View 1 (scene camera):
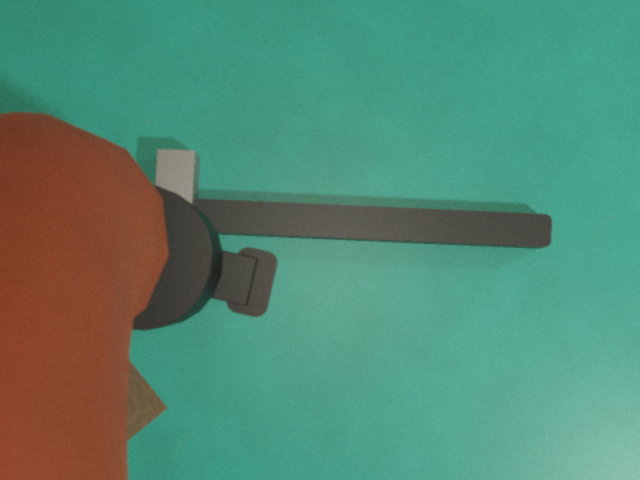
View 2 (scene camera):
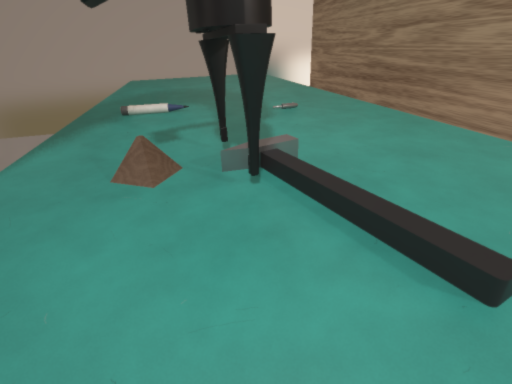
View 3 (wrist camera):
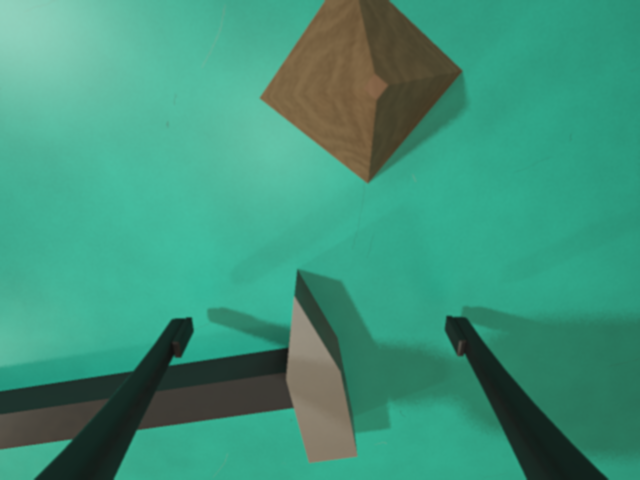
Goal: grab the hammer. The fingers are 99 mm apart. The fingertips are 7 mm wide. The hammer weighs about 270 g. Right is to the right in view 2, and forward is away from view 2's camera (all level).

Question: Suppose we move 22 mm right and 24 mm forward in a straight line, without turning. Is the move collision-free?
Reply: No.
